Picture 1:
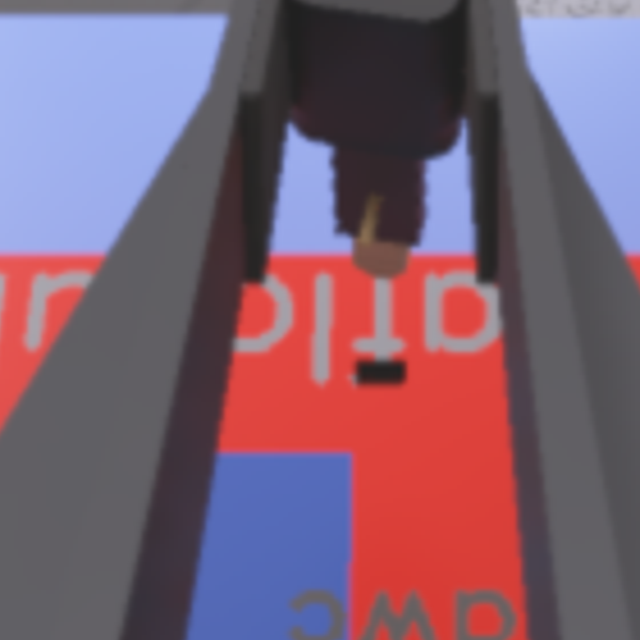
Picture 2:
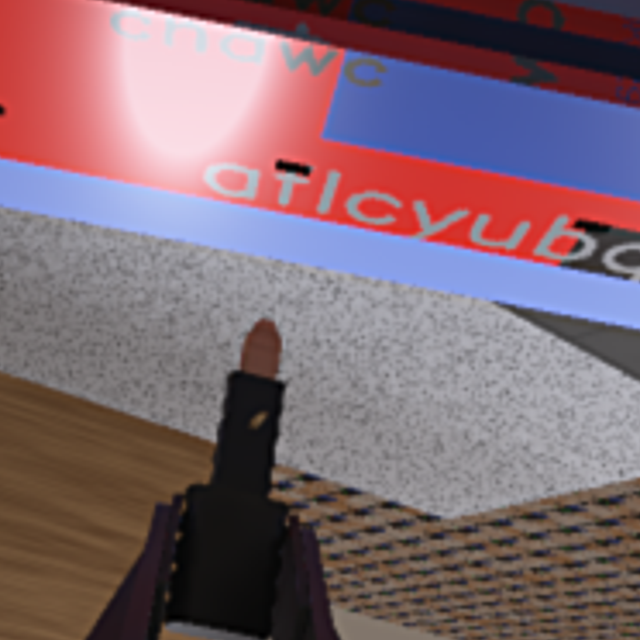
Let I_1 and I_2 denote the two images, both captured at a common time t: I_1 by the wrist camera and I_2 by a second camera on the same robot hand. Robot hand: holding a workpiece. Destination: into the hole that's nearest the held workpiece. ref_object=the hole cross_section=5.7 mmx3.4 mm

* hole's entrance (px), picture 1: [380, 371]
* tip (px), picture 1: [381, 273]
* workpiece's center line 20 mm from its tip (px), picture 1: [379, 161]
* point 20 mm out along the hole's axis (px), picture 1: [378, 274]
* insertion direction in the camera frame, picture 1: [0.00, 0.65, 0.76]
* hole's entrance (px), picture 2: [293, 167]
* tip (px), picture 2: [266, 320]
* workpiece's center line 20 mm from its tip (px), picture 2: [245, 447]
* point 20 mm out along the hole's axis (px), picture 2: [273, 284]
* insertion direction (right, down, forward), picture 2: [0.16, -0.95, 0.25]
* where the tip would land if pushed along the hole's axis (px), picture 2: [294, 151]
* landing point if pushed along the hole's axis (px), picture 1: [383, 412]
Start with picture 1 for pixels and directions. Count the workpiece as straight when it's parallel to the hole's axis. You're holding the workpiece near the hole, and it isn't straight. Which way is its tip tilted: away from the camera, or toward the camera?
away
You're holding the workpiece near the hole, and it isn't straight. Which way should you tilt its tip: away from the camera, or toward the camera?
toward
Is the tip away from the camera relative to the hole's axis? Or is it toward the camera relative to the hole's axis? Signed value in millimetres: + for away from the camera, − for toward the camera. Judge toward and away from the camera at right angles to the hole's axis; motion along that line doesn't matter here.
-4.9
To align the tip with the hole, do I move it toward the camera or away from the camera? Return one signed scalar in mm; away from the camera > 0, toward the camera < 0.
4.9
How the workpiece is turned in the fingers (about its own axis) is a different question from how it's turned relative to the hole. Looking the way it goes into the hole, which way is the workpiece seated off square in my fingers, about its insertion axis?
Clockwise
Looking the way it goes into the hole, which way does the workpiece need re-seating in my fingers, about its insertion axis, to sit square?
Counterclockwise
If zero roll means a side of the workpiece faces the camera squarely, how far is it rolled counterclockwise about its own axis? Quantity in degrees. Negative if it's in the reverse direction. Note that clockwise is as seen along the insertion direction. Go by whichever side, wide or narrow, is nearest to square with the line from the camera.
-11.9
